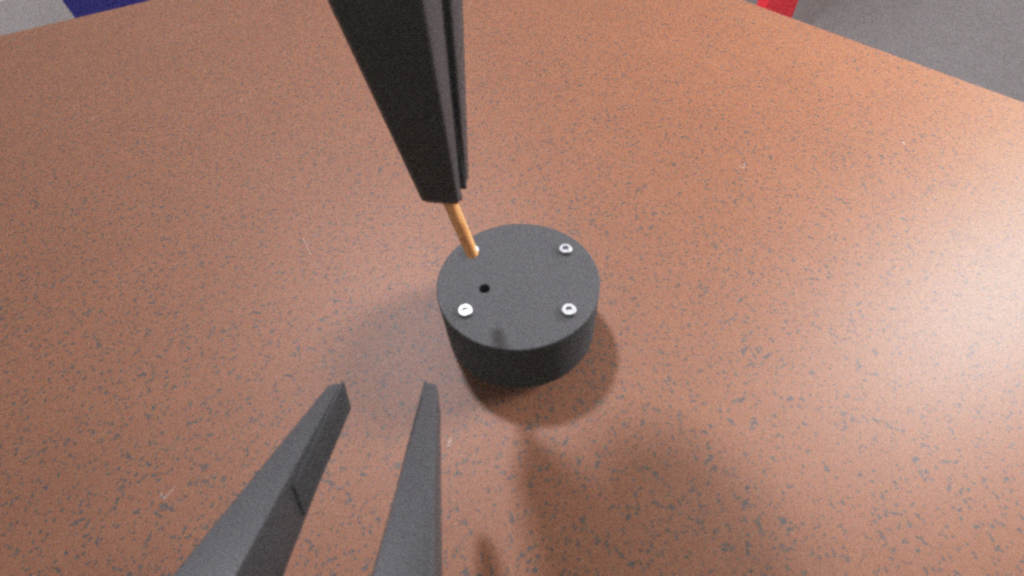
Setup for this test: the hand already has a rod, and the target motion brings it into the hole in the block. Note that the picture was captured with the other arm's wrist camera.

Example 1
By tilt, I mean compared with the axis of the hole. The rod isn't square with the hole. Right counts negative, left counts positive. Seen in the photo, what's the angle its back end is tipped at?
9°

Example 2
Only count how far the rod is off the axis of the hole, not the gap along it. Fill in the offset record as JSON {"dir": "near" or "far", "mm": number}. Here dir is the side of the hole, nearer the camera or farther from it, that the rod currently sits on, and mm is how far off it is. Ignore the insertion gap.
{"dir": "near", "mm": 5.7}

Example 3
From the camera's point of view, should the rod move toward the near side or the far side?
Toward the far side.

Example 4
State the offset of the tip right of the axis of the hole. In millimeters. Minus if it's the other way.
-2.3

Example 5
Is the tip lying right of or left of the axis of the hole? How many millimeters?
2.3 mm left

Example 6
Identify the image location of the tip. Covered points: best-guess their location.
[472, 254]

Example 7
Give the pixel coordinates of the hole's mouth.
[484, 288]

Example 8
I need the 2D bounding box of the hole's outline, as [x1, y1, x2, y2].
[478, 284, 490, 293]

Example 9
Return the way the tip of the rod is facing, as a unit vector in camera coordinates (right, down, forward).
[0.20, 0.59, 0.78]

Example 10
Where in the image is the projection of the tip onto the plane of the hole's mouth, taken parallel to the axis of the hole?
[480, 300]

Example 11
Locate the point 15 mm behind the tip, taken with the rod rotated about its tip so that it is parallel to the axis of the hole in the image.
[467, 223]
